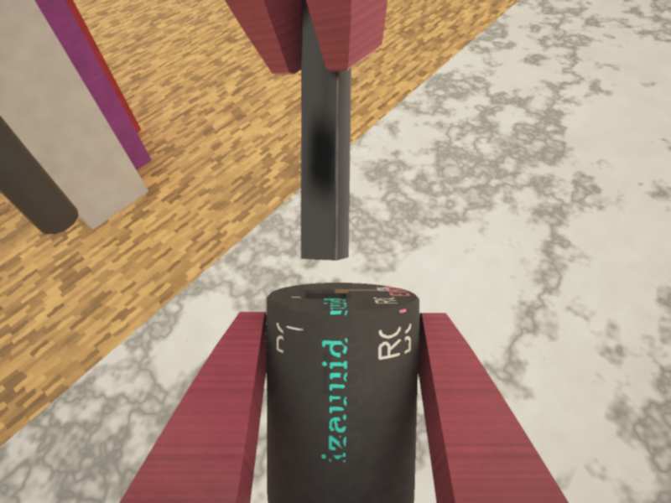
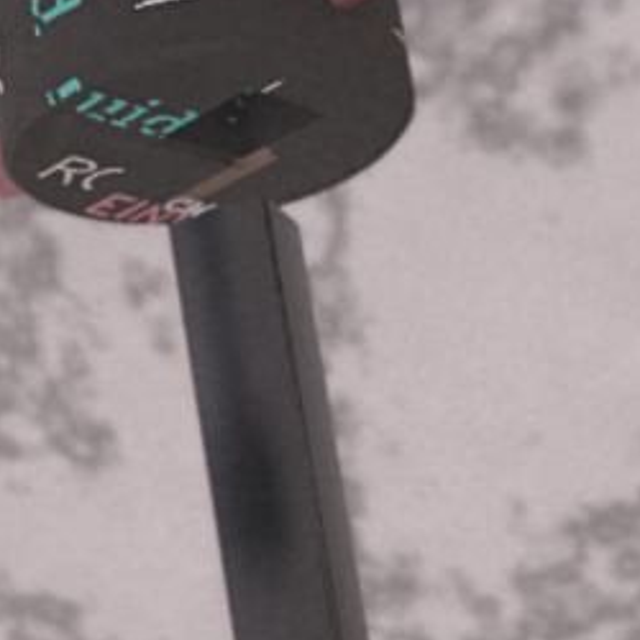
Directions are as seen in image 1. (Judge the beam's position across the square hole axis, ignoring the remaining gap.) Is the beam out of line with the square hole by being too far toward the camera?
Yes
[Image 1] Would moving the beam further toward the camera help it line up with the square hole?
No
